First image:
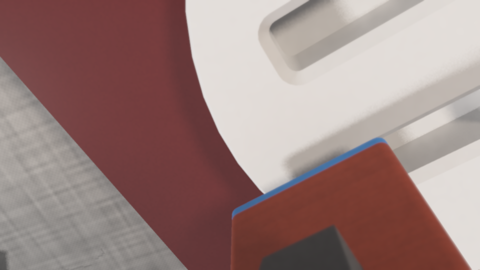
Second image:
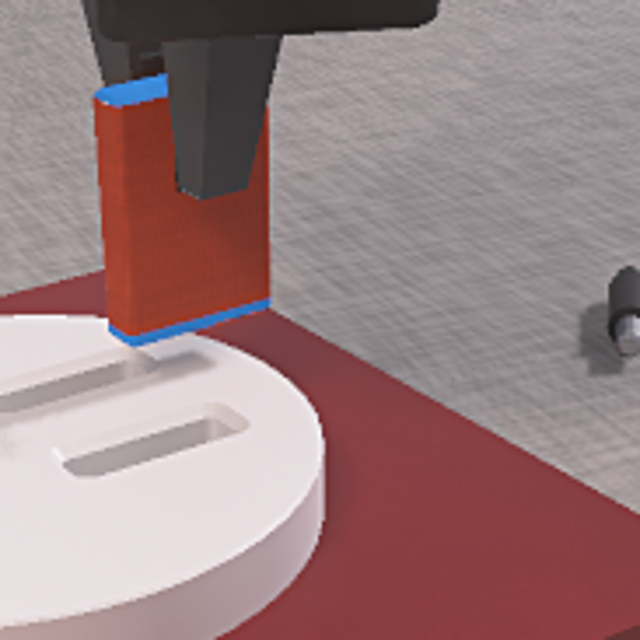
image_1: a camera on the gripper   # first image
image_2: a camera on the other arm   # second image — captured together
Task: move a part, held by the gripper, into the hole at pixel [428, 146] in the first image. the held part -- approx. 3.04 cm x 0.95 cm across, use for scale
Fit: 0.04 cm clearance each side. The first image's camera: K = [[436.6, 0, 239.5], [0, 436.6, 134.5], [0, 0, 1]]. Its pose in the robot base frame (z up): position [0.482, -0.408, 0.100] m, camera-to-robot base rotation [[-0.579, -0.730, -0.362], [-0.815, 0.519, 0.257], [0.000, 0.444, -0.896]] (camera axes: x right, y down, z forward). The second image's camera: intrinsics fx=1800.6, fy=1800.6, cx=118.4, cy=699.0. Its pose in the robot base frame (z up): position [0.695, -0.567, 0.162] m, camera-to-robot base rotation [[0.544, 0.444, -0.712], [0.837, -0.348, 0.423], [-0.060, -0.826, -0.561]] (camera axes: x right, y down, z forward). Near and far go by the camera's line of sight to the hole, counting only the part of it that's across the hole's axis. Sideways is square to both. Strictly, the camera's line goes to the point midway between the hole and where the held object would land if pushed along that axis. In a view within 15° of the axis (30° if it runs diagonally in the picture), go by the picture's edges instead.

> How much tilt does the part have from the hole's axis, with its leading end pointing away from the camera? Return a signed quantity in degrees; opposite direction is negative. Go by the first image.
0.3
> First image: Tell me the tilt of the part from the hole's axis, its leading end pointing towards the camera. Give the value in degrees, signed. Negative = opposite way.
-0.3
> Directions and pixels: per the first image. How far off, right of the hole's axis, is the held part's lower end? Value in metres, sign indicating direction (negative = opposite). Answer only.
-0.0223
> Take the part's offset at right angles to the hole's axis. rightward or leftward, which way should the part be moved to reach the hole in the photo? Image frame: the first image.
rightward
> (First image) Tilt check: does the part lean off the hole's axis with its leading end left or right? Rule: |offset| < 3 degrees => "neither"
neither
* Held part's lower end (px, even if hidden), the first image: (313, 191)
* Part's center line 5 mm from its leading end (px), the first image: (318, 208)
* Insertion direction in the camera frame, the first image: [0.00, -0.44, 0.90]
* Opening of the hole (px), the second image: (67, 378)
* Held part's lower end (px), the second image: (190, 322)
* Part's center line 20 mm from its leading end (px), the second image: (186, 215)
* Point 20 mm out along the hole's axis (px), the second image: (58, 274)
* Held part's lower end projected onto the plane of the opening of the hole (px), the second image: (192, 362)
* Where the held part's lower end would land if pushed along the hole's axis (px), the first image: (307, 168)
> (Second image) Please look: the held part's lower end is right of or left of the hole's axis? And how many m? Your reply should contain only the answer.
Right, 0.0232 m
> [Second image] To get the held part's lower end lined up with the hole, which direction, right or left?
Left
